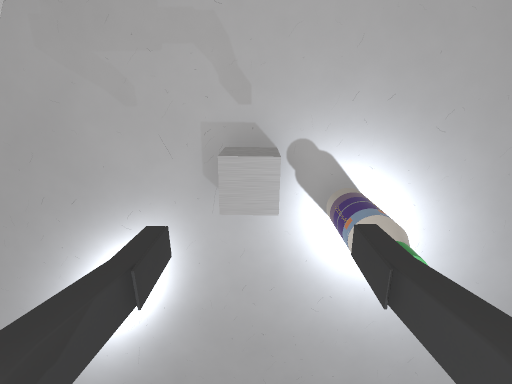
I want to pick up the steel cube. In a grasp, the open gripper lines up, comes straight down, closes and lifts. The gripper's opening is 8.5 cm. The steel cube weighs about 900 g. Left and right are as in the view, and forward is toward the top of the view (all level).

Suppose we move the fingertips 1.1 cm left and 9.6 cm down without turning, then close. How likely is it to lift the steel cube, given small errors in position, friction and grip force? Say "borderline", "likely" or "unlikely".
borderline
